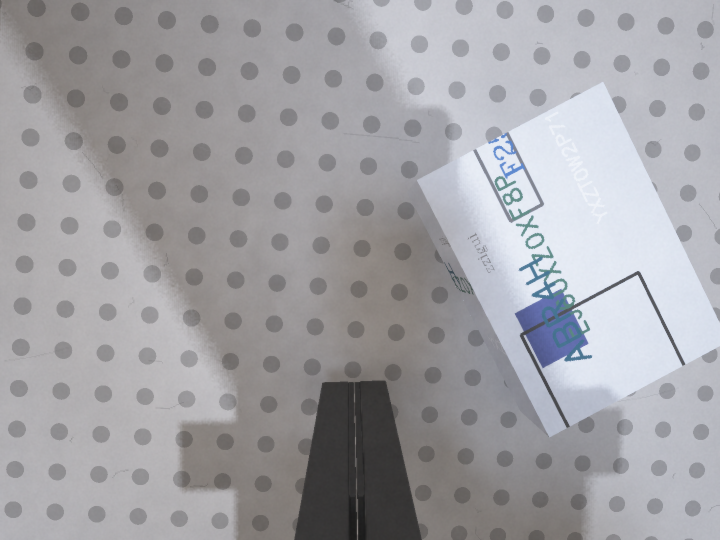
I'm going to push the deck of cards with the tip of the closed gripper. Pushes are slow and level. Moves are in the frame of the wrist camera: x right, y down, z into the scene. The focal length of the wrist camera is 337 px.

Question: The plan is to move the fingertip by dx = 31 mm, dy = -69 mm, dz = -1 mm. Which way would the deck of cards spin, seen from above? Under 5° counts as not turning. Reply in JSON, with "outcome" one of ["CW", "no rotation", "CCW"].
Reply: {"outcome": "CW"}
